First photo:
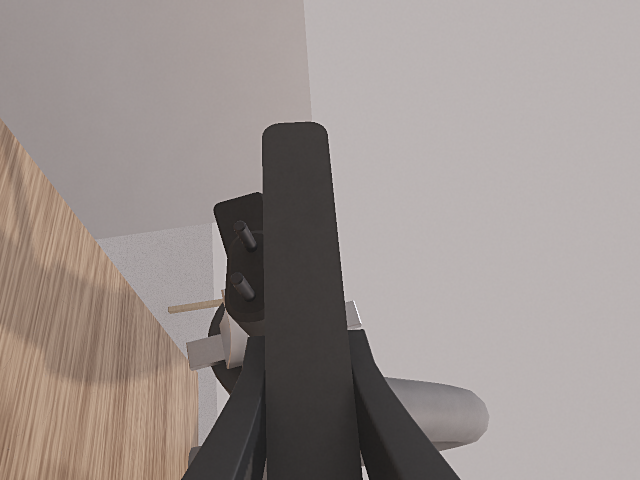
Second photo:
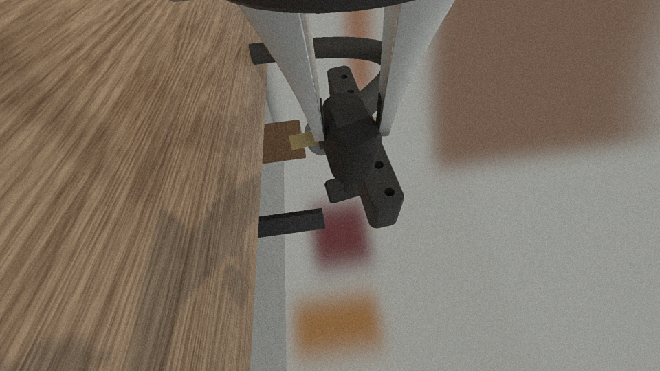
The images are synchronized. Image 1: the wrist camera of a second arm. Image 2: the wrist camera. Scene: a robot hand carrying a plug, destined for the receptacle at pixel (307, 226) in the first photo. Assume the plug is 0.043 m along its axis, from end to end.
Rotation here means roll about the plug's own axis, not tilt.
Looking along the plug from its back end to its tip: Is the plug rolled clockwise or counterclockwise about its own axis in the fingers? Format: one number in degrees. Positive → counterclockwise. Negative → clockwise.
14
